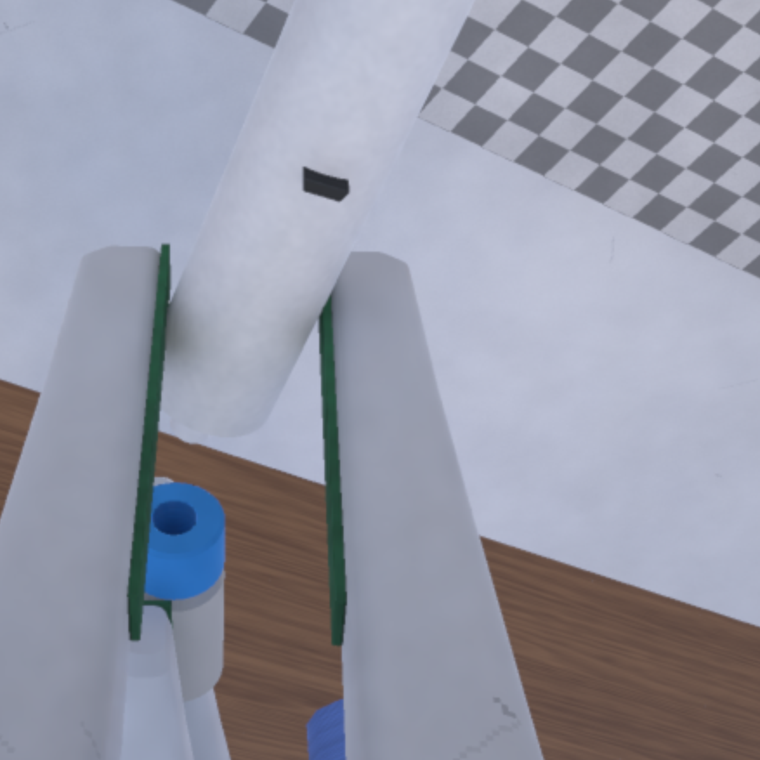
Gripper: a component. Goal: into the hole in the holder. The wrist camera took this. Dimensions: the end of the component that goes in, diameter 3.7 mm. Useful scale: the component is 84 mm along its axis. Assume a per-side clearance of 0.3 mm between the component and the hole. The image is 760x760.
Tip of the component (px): [189, 428]
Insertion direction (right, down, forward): [-0.01, 0.80, 0.60]
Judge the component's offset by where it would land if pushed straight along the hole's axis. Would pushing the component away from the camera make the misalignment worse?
No
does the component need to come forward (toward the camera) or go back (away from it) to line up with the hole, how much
back, 3.3 mm
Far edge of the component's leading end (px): [189, 413]
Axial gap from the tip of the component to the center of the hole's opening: 15.0 mm
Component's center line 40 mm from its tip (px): [363, 44]
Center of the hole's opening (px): [174, 517]
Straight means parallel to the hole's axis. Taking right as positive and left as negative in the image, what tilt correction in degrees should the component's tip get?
18°
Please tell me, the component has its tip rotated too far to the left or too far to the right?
Too far to the left.
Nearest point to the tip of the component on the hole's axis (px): [172, 402]
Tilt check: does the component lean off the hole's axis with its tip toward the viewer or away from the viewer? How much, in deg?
0°
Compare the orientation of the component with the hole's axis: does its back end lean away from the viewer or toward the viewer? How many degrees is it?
0°
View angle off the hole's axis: 42°
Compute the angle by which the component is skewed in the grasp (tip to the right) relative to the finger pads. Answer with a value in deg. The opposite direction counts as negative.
-18
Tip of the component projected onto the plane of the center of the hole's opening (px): [190, 543]
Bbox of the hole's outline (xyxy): [152, 500, 196, 534]
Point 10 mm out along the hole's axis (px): [173, 442]
